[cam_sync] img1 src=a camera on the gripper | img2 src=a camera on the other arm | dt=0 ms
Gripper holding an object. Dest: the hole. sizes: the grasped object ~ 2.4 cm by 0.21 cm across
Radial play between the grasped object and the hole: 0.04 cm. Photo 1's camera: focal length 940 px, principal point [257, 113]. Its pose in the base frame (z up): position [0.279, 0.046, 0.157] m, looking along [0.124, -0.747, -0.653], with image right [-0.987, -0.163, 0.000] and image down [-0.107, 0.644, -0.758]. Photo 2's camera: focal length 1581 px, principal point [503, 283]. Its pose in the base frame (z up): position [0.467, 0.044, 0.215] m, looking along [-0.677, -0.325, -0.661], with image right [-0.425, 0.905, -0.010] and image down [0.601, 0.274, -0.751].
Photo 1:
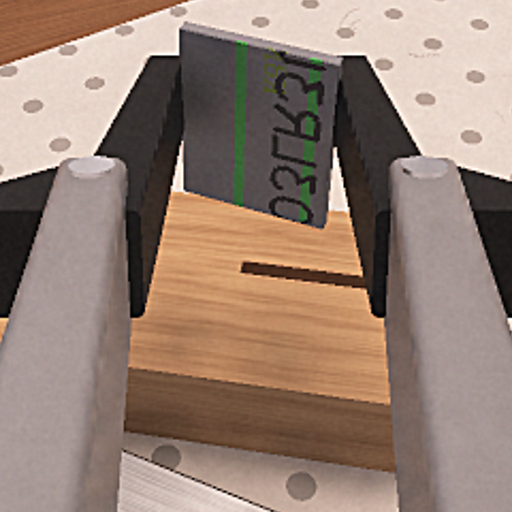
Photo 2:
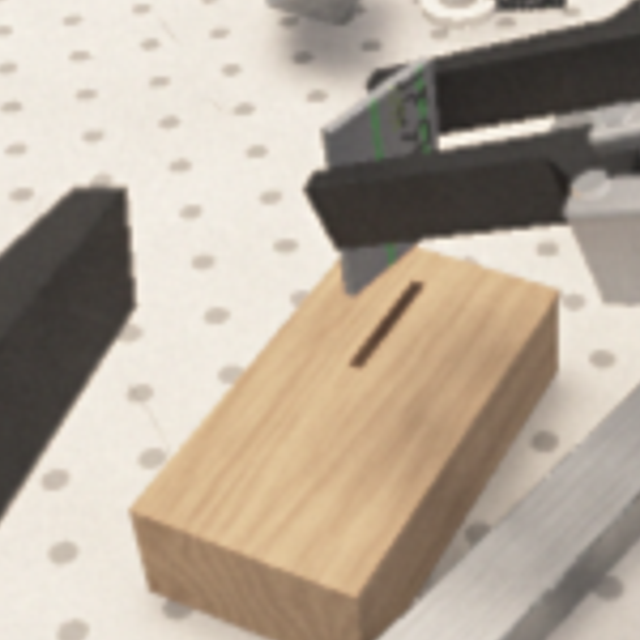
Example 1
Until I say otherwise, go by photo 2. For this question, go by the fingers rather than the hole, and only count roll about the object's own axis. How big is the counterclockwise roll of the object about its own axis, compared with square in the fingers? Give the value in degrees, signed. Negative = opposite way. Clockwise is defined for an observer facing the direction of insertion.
-20
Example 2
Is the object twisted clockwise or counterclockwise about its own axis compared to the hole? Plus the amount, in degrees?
clockwise, 11°
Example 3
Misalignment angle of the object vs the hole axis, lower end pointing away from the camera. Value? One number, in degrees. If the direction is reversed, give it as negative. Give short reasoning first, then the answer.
Lower end at [396, 257]
30 mm back along its center line: [378, 103]
If it were straight, that would be at [385, 107]
The difference has a component of 4.8 px away from the camera
At about 3.78 px/mm, that's 4.8 / 3.78 = 1.3 mm
Its rear end leans asin(1.3 / 30) = 2° that way, so its lower end points towards the camera
=> -2
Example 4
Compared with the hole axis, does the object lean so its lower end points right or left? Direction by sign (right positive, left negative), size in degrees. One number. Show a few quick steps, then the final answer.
Lower end at [396, 257]
30 mm back along its center line: [378, 103]
If it were straight, that would be at [385, 107]
The difference has a component of 6.8 px left
At about 6.59 px/mm, that's 6.8 / 6.59 = 1.0 mm
Its rear end leans asin(1.0 / 30) = 2° that way, so its lower end points right
=> 2
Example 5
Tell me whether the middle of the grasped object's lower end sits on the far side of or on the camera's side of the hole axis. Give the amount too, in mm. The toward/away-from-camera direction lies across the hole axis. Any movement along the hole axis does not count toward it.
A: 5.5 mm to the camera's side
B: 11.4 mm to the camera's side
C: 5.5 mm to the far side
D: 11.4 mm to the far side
B
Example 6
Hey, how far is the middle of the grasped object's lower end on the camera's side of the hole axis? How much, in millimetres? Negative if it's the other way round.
11.4
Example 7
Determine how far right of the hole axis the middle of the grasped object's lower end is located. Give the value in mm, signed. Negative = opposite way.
2.4
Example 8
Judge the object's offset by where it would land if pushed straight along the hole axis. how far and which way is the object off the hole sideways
2.4 mm right
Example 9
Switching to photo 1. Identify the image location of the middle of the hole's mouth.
[307, 275]
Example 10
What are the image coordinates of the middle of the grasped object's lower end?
[254, 206]
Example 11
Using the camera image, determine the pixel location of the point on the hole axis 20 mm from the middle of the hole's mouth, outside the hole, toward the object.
[311, 199]
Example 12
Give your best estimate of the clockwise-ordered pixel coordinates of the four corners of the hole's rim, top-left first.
[242, 260], [375, 277], [374, 290], [239, 272]
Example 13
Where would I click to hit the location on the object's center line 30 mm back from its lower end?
[259, 53]
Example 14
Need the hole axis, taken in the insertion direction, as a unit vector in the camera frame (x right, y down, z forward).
[0.00, 0.76, 0.65]
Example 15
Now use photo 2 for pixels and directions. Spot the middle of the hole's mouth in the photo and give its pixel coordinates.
[387, 323]
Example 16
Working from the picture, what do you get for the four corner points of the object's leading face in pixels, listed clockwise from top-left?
[344, 294], [436, 218], [446, 222], [354, 299]
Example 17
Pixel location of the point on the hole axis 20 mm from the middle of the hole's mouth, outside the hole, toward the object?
[380, 238]
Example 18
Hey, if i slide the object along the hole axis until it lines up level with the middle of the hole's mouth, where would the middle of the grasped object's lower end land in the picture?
[404, 366]
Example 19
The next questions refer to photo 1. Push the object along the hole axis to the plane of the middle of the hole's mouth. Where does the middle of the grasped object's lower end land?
[254, 303]
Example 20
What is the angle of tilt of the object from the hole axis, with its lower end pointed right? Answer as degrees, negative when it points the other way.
-1
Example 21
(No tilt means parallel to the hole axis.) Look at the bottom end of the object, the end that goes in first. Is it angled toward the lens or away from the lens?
toward
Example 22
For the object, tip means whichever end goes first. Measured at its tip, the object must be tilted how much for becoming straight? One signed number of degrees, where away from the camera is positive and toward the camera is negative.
+3°
